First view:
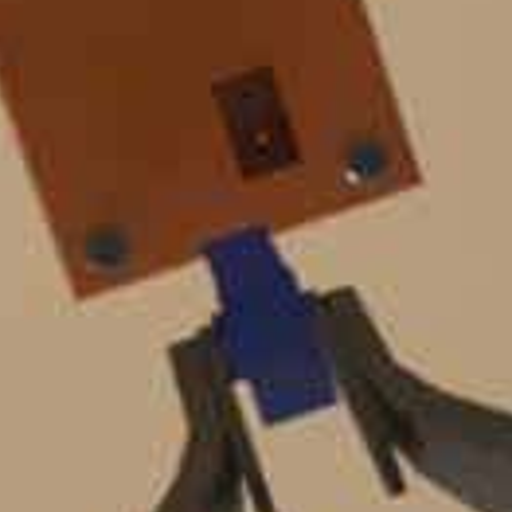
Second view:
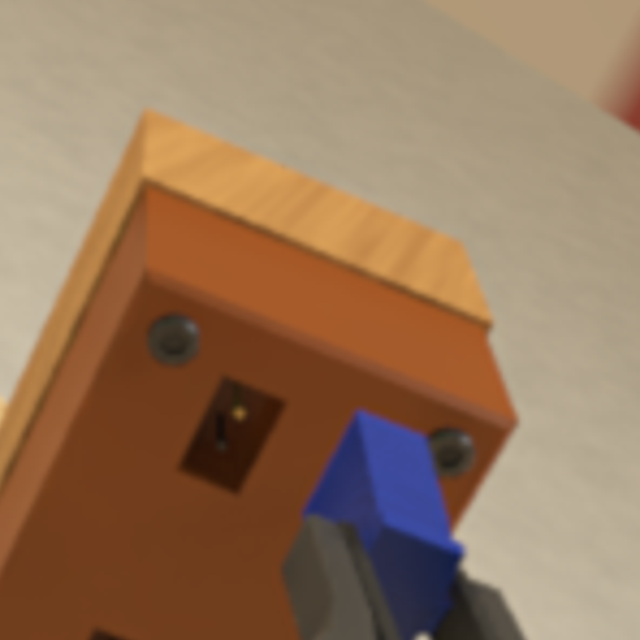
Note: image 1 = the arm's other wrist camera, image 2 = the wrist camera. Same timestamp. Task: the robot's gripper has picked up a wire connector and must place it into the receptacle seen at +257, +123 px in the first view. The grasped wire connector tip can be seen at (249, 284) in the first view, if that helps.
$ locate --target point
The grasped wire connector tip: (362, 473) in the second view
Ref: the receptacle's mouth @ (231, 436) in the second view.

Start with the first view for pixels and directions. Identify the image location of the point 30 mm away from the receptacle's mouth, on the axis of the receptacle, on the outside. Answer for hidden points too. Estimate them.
(295, 177)
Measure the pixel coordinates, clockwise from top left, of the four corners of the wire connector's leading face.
(199, 244), (262, 221), (299, 324), (236, 346)
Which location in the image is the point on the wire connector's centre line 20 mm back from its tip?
(275, 342)
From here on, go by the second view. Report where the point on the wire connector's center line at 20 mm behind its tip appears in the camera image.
(385, 587)
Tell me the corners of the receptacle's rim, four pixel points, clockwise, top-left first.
(223, 375), (288, 401), (238, 495), (175, 470)
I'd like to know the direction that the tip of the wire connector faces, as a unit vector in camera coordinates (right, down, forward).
[0.05, -0.40, 0.91]
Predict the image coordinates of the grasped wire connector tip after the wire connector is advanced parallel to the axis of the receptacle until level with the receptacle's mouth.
(342, 373)
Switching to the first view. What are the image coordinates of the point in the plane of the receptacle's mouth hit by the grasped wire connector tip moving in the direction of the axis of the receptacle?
(227, 234)
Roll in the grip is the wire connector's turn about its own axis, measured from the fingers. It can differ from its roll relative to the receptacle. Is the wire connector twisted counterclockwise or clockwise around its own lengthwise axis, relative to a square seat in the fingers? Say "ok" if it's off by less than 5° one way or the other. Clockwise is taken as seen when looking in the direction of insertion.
ok
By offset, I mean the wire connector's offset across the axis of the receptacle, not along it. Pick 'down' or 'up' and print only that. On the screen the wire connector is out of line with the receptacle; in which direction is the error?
down
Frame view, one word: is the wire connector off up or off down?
down
